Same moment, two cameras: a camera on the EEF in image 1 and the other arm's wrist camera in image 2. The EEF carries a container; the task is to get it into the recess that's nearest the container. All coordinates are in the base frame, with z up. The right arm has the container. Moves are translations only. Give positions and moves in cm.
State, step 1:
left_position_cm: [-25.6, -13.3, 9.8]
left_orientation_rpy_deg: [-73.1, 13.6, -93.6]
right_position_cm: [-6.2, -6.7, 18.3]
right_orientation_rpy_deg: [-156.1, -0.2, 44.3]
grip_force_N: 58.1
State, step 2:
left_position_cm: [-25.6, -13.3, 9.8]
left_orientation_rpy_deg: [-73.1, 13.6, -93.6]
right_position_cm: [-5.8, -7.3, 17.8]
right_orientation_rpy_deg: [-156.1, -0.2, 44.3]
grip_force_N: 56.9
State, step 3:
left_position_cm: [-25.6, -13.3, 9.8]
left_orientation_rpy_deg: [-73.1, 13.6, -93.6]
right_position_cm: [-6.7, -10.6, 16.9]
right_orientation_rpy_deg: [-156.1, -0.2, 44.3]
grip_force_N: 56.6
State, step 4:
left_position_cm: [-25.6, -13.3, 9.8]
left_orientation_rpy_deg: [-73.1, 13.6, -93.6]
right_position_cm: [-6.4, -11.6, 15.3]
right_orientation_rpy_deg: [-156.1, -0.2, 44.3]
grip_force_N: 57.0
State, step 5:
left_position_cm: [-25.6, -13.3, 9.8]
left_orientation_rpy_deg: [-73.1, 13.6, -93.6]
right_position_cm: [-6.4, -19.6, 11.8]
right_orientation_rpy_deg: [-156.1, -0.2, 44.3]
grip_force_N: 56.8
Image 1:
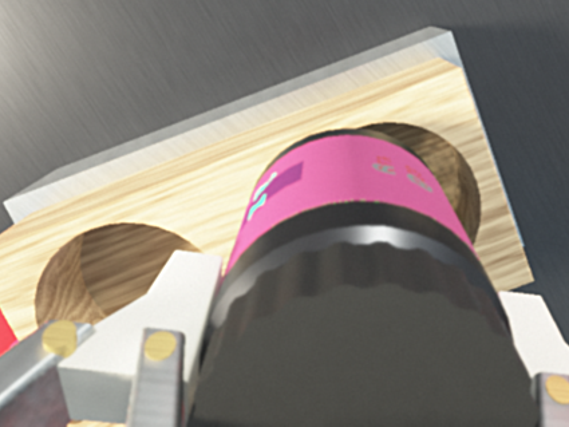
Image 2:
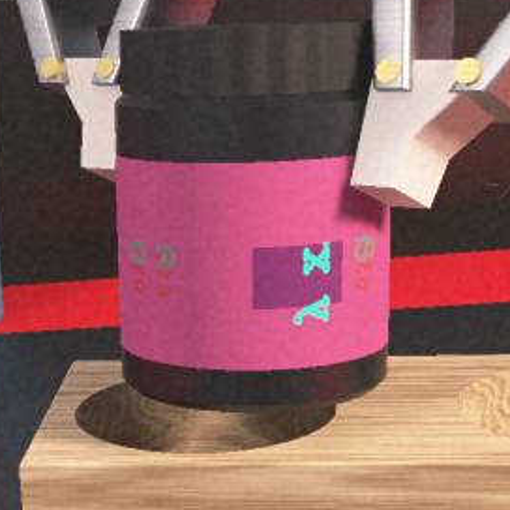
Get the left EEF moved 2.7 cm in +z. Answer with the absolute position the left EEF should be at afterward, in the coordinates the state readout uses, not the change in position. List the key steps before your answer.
Now at [-25.6, -13.3, 9.8]
Move by [0.0, 0.0, 2.7]
x: -25.6 + 0.0 = -25.6
y: -13.3 + 0.0 = -13.3
z: 9.8 + 2.7 = 12.5
Answer: [-25.6, -13.3, 12.5]
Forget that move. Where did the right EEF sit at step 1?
[-6.2, -6.7, 18.3]
